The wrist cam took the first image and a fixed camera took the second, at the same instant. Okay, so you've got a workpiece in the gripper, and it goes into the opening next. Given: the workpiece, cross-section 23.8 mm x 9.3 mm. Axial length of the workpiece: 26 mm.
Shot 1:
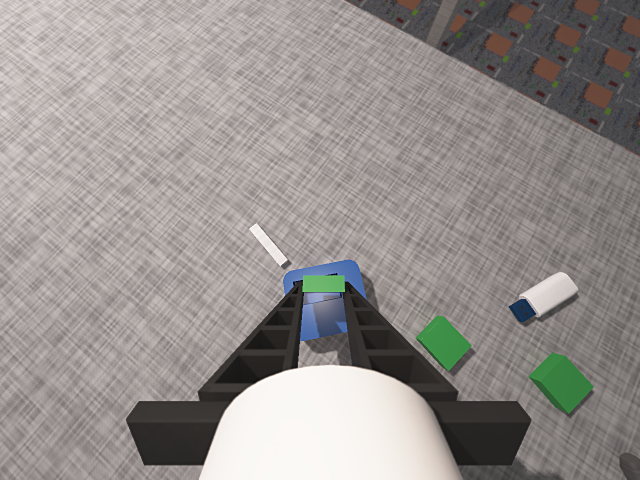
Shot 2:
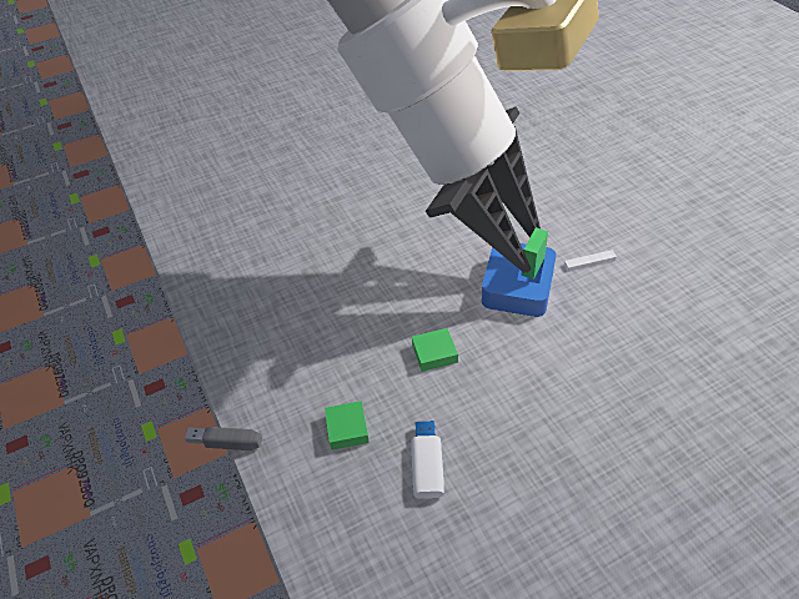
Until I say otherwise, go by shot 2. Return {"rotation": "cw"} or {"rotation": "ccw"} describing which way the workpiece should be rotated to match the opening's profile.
{"rotation": "ccw"}
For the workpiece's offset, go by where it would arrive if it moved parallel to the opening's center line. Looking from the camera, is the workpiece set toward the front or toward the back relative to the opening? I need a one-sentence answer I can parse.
It is set toward the front.
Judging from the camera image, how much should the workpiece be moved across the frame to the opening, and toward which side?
1.6 mm toward the left
